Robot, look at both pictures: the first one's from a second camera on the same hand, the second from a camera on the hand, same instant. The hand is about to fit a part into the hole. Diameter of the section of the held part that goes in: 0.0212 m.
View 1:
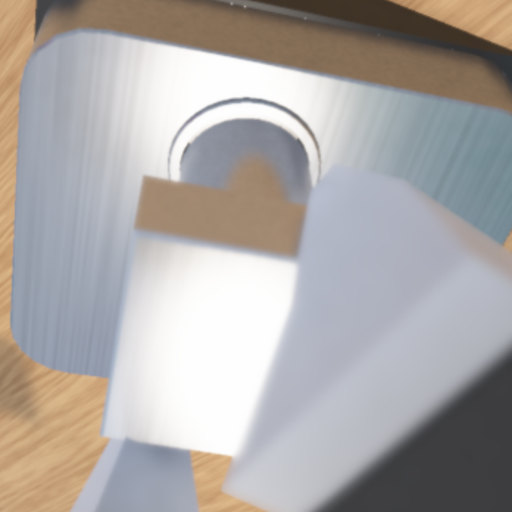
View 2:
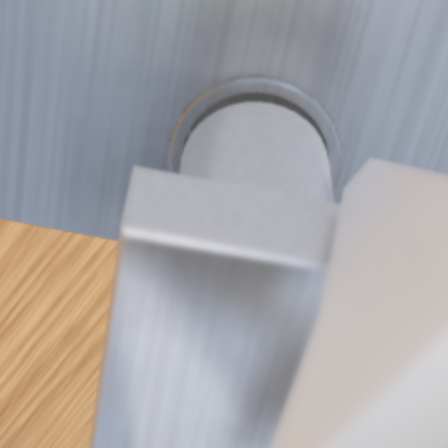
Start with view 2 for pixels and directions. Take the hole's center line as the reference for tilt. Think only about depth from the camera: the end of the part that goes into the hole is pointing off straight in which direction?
Toward the camera
